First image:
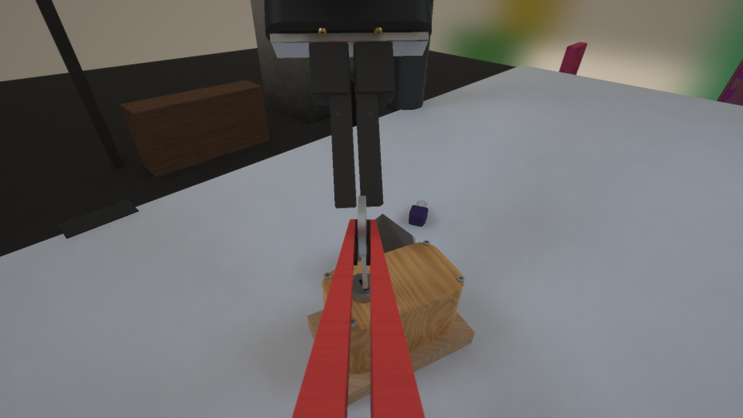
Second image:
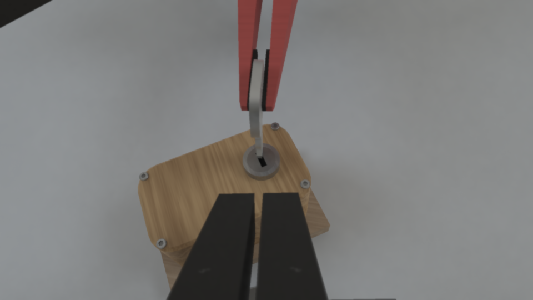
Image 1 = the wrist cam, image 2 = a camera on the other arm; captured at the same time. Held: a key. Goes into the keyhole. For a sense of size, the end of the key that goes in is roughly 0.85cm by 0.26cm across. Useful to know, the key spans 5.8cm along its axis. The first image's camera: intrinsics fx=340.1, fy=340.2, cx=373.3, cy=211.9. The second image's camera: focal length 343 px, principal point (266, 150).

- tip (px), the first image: (365, 286)
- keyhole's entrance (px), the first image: (363, 284)
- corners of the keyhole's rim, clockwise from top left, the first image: (358, 280), (362, 278), (369, 289), (364, 290)
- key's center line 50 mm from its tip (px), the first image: (362, 218)
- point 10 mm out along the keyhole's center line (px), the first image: (364, 272)
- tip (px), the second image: (259, 156)
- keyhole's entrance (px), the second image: (261, 159)
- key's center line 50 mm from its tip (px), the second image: (257, 91)
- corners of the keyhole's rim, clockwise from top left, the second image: (255, 153), (260, 151), (267, 165), (261, 167)
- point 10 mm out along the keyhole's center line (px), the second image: (259, 149)
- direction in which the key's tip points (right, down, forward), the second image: [0.00, 0.51, 0.86]
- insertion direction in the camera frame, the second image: [0.05, 0.49, 0.87]
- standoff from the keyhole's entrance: 0.2 mm
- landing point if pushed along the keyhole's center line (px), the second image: (259, 156)
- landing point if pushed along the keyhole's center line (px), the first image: (365, 286)

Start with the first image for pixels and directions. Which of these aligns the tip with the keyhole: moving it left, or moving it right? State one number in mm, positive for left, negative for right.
0.9

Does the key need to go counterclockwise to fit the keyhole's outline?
Yes

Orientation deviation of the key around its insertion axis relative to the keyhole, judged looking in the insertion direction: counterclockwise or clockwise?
clockwise

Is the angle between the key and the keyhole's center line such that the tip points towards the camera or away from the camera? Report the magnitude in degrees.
away, 1.4°

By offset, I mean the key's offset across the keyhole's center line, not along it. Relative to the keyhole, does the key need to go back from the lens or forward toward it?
Back from the lens, 1.6 mm.

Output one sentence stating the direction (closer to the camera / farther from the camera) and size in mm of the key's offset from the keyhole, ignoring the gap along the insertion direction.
The key is 1.6 mm closer to the camera.

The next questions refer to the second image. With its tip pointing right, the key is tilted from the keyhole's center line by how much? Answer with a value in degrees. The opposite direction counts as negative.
-3.1

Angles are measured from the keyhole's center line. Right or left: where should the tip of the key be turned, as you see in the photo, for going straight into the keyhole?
right

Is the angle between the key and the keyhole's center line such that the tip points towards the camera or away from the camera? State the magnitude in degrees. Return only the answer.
towards, 0.7°
